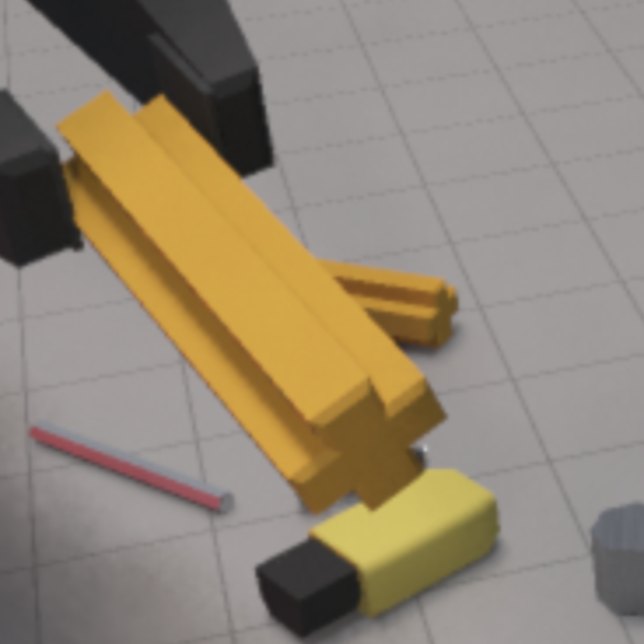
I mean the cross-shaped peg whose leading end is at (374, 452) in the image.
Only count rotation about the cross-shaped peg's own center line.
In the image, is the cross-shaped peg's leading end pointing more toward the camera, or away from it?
Toward
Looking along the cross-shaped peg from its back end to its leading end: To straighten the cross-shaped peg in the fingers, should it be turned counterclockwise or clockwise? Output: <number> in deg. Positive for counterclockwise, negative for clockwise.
17
